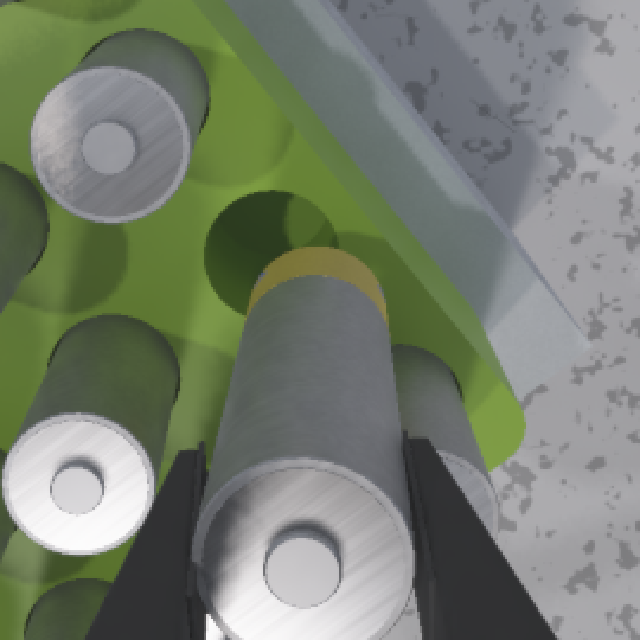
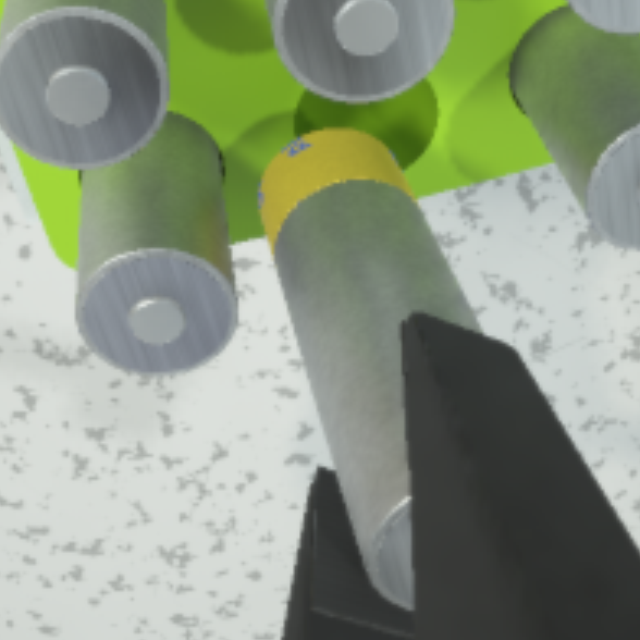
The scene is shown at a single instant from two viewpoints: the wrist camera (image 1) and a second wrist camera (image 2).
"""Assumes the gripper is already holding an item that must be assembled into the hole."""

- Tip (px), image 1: (317, 311)
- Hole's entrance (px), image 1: (271, 256)
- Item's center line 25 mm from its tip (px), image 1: (313, 375)
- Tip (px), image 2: (330, 191)
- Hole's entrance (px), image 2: (366, 120)
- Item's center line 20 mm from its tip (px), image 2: (360, 268)
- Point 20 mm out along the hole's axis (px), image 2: (391, 191)
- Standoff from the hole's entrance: 13 mm
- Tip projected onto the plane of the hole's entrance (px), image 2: (318, 147)
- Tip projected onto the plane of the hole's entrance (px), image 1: (314, 284)

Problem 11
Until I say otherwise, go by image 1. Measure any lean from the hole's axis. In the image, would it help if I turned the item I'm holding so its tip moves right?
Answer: No

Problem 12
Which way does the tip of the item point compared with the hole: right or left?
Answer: Right

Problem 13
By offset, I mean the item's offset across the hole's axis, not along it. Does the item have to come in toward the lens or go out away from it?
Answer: in

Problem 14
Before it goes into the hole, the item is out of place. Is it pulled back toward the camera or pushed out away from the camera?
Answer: Pushed out

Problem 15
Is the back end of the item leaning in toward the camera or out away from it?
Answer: toward

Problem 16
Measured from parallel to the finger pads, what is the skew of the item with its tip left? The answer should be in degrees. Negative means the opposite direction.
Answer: -3
